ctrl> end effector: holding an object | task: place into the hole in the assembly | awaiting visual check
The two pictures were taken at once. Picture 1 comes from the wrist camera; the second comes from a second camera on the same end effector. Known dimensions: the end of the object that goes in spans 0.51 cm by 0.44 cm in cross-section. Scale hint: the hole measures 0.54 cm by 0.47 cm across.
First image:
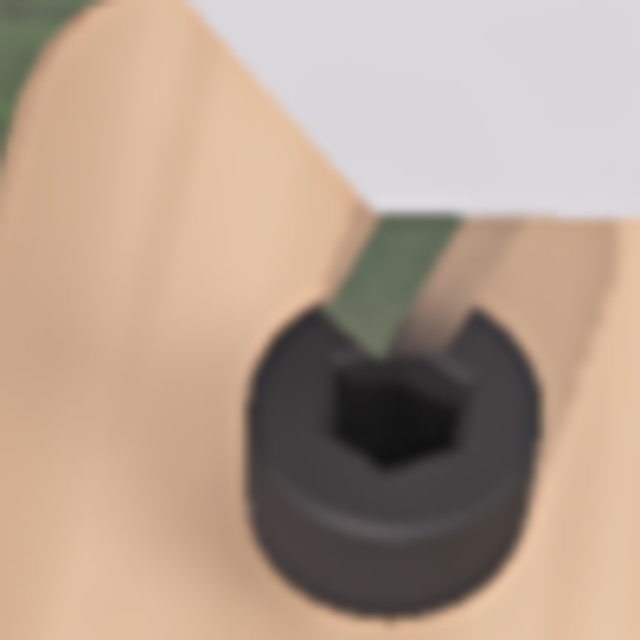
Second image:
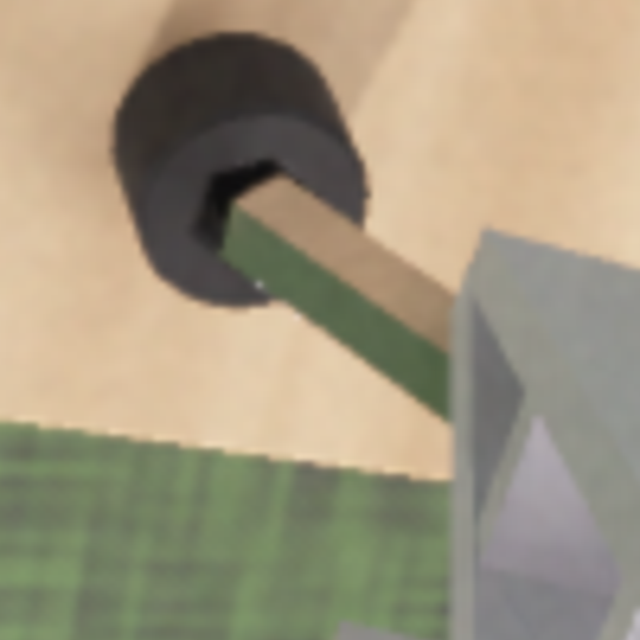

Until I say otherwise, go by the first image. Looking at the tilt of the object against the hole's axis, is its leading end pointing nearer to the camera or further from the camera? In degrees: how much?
nearer, 10°
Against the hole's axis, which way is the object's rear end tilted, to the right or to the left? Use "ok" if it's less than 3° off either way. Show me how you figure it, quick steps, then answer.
Leading end at x=384, y=309
10 mm back along its center line: x=494, y=129
If it were straight, that would be at x=395, y=149
The difference has a component of 98.0 px to the right
At about 31.02 px/mm, that's 98.0 / 31.02 = 3.2 mm
Its rear end leans asin(3.2 / 10) = 19° that way, so its leading end points to the left
Final answer: right
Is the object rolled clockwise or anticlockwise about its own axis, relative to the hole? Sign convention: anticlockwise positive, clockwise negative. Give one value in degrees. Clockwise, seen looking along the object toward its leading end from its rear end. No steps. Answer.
0
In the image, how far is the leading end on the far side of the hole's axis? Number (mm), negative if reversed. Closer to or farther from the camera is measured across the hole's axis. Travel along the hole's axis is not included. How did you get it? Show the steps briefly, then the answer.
The first image: leading end at x=384, y=309, hole at x=396, y=402
The second image: leading end at x=265, y=227, hole at x=255, y=212
Let g be the gap along the axis, d the offset away from the first image's camera, and s the offset to the right in the first image
s ≈ -0.7 mm
In the first image it looks 3.2 mm out along the axis: 0.5 g + 0.87 d + 0.01 s = 3.2
In the second image it looks 0.8 mm out along the axis: 0.55 g - 0.72 d + 0.41 s = 0.8
Solving: g = 3.9 mm, d = 1.5 mm
Final answer: 1.5
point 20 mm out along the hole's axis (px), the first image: x=421, y=79
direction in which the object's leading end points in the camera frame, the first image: [-0.50, 0.60, 0.63]
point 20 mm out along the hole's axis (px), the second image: x=356, y=470
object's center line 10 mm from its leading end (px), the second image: x=392, y=317
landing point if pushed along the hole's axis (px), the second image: x=247, y=182
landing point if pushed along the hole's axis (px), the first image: x=381, y=365
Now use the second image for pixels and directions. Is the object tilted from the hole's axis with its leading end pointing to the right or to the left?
left
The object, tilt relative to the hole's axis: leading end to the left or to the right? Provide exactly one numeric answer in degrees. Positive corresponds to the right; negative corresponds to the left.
-21
